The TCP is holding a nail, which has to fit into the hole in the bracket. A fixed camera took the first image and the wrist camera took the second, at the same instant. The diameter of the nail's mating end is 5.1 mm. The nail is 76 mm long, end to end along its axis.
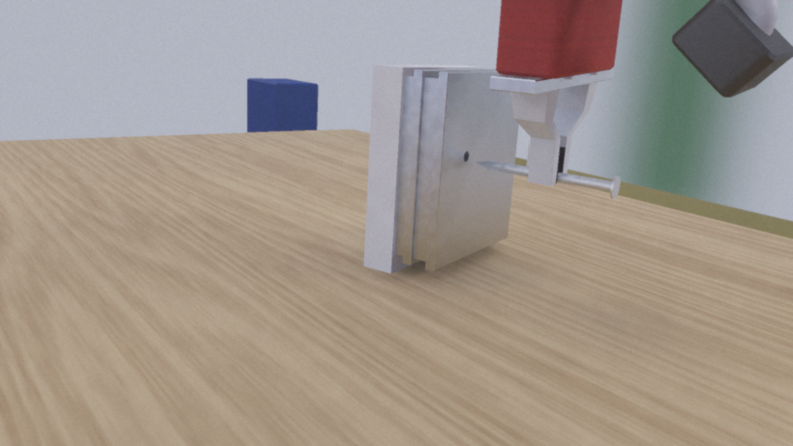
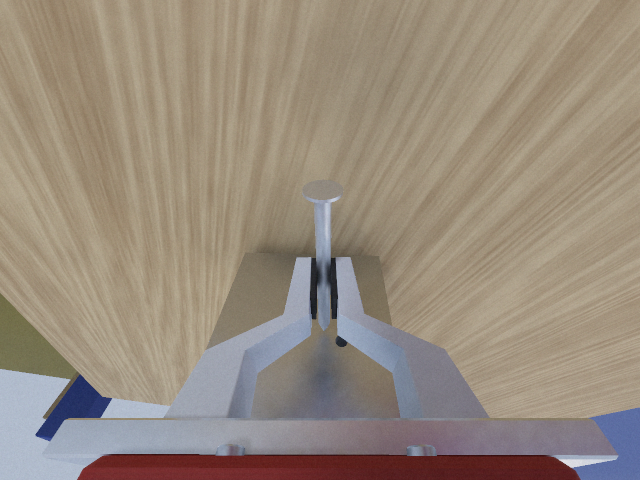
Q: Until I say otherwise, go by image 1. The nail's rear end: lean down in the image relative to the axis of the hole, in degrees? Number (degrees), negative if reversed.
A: 1

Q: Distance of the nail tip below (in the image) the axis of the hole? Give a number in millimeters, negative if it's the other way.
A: 2

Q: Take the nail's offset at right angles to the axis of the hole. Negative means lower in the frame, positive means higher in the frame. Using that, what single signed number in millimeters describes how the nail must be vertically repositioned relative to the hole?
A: +2 mm

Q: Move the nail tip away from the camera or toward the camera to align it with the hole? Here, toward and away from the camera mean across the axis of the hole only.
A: toward

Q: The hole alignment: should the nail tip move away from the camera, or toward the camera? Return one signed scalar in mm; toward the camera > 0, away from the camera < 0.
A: 9

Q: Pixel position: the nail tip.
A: [476, 162]

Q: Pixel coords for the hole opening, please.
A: [466, 156]

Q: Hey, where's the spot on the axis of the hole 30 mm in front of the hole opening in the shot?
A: [518, 164]

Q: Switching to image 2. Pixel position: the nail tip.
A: [324, 330]

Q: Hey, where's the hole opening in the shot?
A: [341, 340]

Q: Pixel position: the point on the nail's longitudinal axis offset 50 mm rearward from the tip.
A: [323, 257]

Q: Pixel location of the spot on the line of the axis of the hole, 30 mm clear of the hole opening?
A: [344, 305]

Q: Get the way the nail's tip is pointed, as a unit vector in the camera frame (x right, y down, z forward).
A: [0.02, 0.76, 0.65]

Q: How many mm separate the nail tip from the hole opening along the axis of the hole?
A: 2 mm

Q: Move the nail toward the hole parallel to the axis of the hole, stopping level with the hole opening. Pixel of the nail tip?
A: [324, 332]

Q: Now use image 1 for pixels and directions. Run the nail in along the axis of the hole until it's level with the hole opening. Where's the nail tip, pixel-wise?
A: [473, 162]

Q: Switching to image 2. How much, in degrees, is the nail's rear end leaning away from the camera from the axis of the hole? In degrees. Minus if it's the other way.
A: 1
